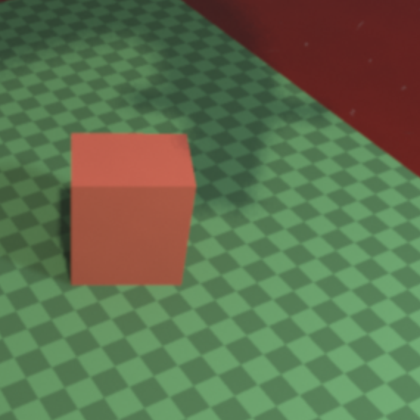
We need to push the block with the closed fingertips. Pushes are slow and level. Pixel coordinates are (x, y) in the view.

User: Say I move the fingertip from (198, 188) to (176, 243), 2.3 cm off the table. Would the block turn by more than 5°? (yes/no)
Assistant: yes
